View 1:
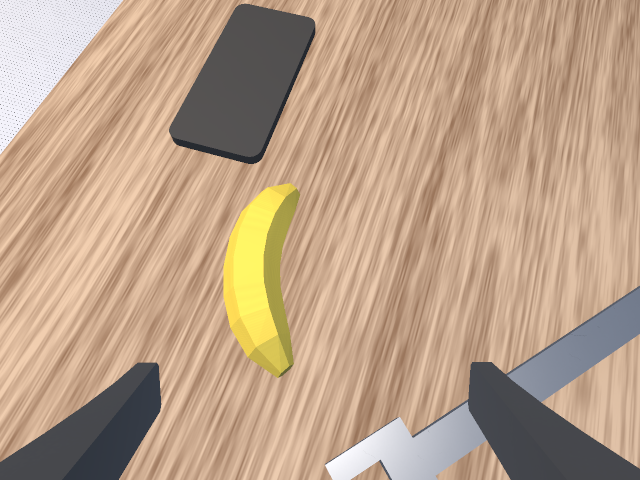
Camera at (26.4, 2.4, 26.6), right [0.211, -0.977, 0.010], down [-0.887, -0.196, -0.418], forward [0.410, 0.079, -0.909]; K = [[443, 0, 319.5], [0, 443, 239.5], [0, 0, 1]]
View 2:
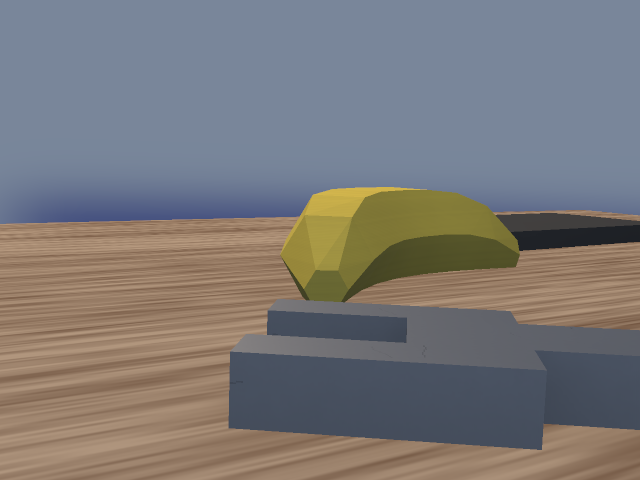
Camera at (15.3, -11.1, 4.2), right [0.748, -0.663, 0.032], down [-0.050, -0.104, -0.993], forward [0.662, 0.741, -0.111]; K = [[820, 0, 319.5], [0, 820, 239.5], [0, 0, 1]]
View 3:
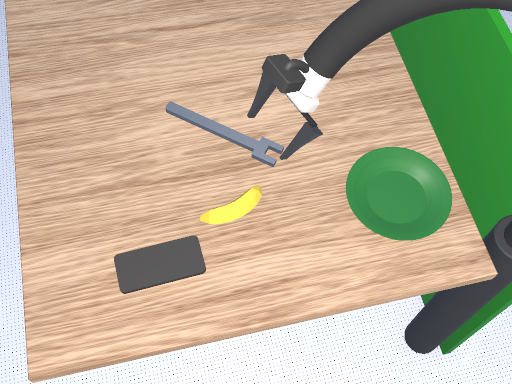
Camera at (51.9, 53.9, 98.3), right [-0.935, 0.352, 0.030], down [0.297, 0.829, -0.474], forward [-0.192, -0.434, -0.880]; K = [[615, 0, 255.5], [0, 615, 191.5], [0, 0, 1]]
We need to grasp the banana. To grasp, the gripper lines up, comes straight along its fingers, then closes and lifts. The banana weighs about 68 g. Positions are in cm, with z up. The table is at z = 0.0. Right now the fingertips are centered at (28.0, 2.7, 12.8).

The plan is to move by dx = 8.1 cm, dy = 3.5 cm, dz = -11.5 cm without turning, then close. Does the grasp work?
Yes

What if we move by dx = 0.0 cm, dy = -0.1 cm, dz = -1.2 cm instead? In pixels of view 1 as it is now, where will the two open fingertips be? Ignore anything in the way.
(175, 390) and (460, 389)

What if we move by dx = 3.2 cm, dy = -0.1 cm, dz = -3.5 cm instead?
(218, 313) and (449, 313)

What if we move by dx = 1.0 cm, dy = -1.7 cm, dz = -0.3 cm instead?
(226, 363) and (522, 363)

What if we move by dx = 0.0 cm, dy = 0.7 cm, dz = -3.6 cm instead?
(172, 392) and (419, 391)

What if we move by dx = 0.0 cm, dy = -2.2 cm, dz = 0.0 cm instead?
(229, 401) and (542, 400)

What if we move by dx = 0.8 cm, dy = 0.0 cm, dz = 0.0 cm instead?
(169, 358) and (471, 357)

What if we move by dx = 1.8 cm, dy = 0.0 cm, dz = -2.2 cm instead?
(197, 342) and (453, 341)
